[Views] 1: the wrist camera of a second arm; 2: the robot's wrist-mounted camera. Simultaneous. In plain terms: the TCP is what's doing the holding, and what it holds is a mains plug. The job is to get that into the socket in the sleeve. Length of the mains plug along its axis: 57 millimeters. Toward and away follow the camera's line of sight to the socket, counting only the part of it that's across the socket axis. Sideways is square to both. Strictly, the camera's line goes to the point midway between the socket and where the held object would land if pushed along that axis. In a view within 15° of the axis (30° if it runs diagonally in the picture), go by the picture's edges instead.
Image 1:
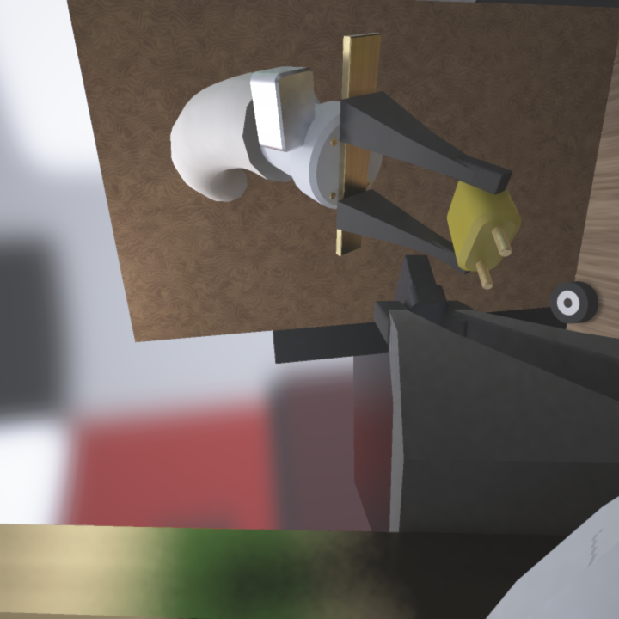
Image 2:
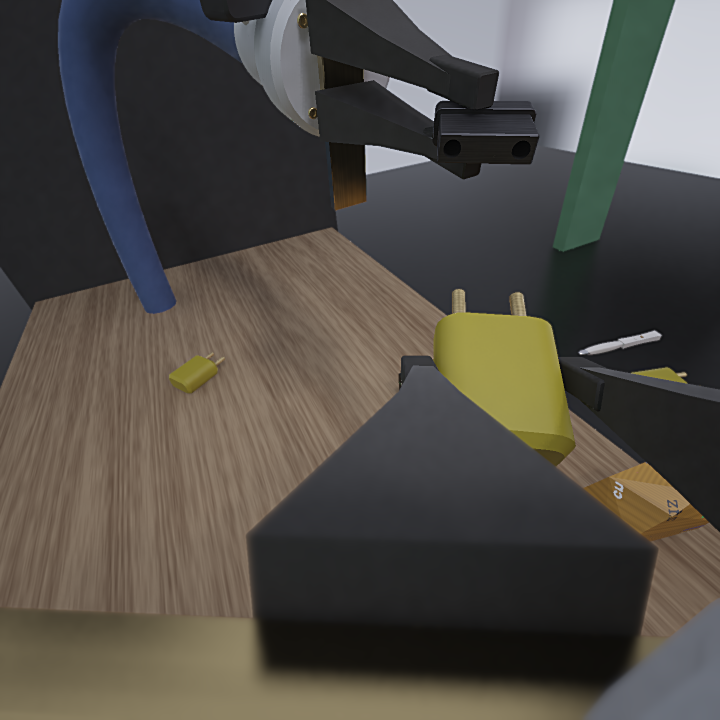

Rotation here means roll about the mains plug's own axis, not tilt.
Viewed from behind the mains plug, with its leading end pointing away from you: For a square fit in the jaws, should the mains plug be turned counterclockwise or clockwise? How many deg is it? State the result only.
clockwise, 1°
